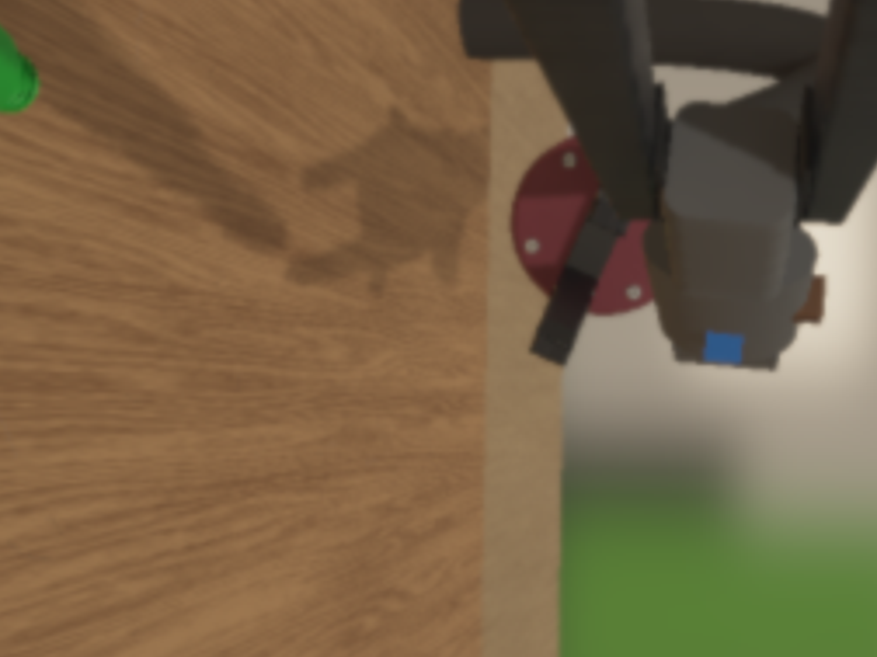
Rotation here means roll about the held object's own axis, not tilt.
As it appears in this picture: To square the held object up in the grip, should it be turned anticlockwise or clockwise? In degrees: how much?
Anticlockwise, 4 deg
